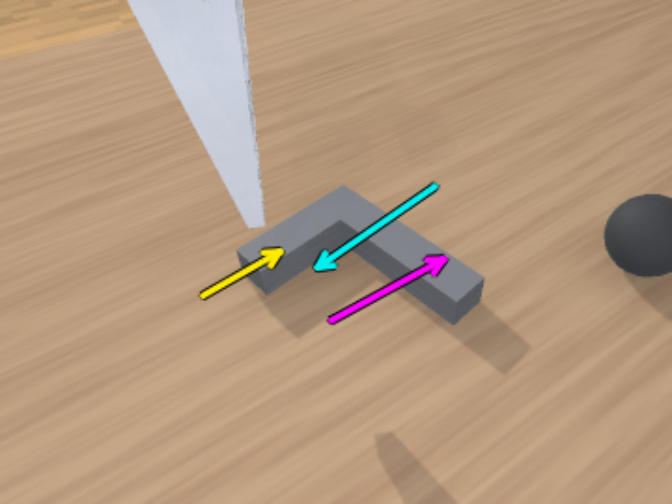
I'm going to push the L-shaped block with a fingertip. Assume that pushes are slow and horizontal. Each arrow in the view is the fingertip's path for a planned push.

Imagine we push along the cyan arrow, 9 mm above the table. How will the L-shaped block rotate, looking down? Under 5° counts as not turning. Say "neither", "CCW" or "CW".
CCW
